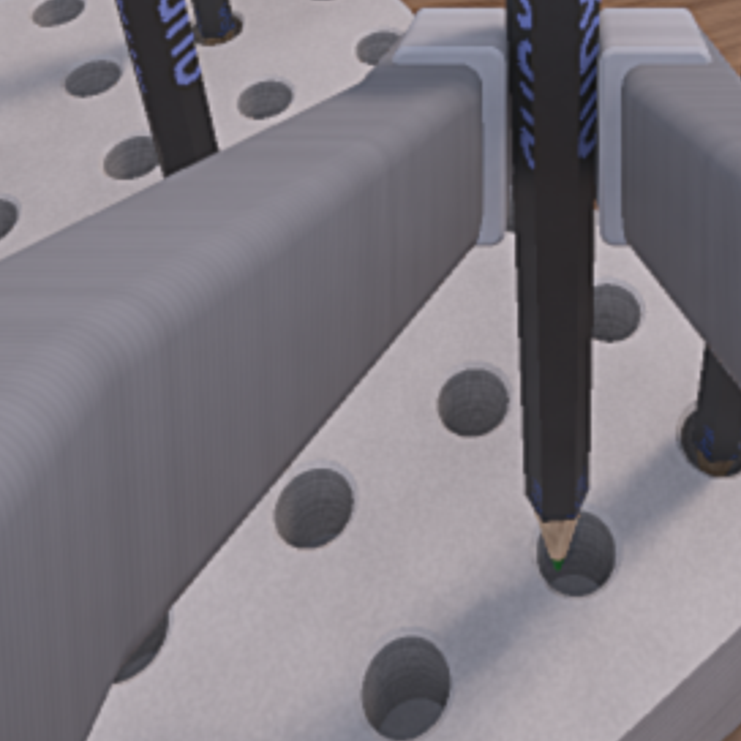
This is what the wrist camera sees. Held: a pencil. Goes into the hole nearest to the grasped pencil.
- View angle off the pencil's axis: 24°
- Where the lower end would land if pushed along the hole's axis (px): (557, 571)
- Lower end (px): (557, 567)

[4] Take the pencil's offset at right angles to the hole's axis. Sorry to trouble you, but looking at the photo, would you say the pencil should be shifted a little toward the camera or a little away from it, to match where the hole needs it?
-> away

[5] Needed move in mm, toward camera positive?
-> -3.2 mm

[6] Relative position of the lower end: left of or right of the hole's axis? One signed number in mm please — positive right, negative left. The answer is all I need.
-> -2.7

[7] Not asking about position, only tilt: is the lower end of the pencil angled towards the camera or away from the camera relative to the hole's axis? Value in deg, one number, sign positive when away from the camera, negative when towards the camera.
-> 0

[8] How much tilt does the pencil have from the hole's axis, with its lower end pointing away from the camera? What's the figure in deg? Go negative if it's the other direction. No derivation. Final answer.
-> 0

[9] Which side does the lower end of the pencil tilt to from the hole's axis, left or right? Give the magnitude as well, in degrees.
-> 1° right
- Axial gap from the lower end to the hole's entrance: 1.0 mm
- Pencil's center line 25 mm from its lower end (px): (557, 478)
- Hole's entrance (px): (576, 548)
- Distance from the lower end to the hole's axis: 4.2 mm
